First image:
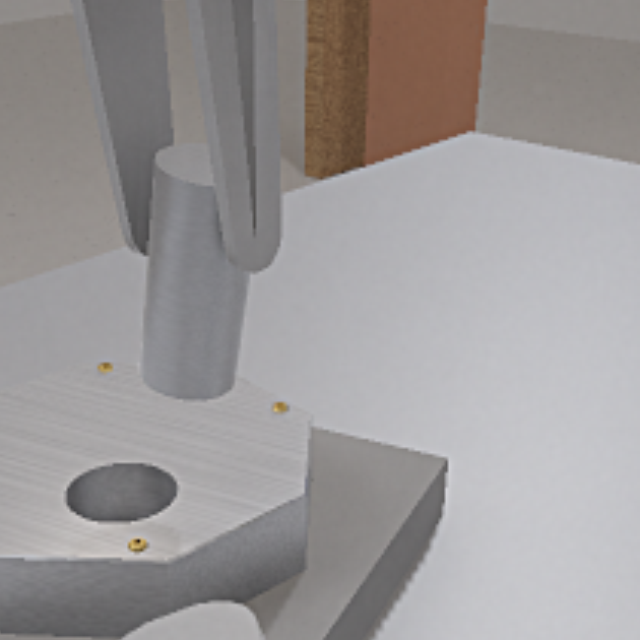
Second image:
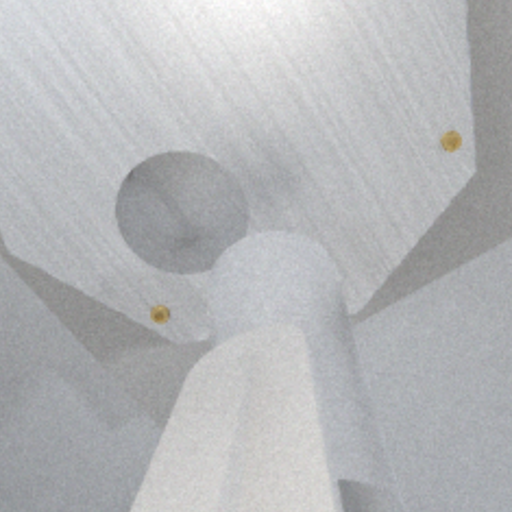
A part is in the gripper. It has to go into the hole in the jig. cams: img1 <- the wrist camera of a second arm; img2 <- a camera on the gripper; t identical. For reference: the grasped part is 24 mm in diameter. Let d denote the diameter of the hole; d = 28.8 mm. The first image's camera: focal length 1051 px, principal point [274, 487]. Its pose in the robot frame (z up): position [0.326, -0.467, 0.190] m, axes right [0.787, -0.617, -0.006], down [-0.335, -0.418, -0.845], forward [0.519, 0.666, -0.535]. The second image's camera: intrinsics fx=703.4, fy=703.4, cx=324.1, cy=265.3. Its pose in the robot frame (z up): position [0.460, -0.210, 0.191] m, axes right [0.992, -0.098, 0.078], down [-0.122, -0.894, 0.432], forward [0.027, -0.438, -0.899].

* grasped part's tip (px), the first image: [187, 373]
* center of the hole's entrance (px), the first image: [121, 491]
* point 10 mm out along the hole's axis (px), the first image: [118, 458]
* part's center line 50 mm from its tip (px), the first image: [208, 179]
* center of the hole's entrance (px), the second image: [183, 215]
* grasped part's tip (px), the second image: [273, 286]
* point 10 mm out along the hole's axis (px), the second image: [178, 233]
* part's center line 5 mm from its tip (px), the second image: [276, 302]
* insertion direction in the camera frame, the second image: [-0.08, -0.43, 0.90]
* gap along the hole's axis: 3.0 cm
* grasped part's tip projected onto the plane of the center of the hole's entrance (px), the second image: [272, 225]
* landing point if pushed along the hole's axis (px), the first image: [193, 475]
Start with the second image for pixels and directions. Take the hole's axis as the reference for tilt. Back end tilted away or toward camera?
away
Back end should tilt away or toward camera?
toward
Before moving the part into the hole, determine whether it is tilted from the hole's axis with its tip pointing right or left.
left
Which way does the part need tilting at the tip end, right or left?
Right
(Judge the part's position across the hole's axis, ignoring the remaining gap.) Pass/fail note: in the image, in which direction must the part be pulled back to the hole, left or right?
Left
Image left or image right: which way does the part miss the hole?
Image right
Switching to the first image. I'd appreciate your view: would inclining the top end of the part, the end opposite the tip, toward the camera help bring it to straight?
No
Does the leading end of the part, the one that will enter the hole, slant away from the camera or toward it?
away
